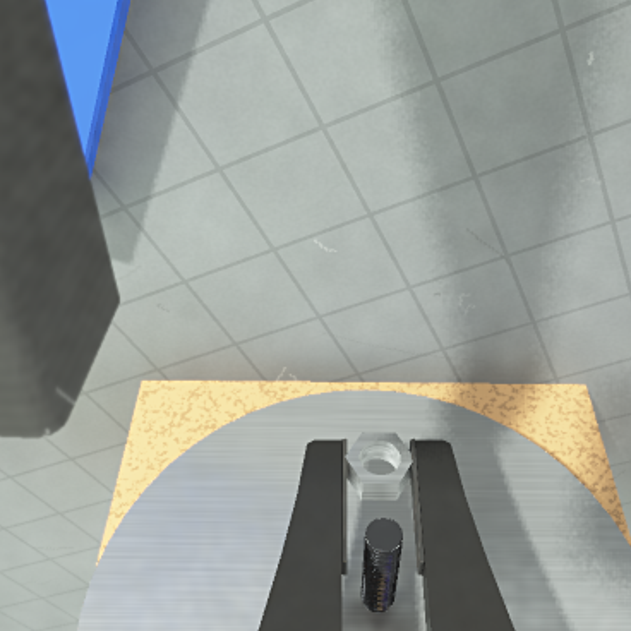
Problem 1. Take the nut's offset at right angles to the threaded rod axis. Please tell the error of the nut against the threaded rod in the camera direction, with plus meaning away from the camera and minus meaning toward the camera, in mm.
+10.2 mm
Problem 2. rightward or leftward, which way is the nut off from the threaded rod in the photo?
leftward
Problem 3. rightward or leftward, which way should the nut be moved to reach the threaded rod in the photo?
rightward
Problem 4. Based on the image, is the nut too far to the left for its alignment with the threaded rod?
Yes
